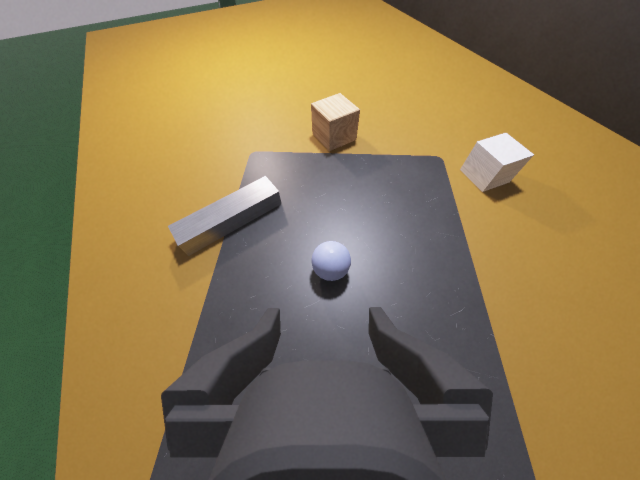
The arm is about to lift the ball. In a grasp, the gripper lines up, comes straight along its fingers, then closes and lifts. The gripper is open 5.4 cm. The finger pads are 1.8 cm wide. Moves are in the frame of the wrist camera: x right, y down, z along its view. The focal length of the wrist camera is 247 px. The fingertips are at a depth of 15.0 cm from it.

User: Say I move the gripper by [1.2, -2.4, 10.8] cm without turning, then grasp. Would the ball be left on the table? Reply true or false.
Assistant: true

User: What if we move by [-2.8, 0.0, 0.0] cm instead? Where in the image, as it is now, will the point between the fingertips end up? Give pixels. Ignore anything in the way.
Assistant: [279, 321]

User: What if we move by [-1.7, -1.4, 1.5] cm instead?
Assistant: [297, 292]

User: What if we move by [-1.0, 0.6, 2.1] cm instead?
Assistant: [309, 320]

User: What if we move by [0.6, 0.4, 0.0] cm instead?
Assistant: [334, 329]

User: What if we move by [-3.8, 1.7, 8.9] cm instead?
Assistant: [283, 309]

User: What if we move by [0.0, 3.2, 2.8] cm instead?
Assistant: [323, 353]

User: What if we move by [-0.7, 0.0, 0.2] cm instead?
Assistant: [313, 320]

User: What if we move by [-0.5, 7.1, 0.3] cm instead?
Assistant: [316, 434]
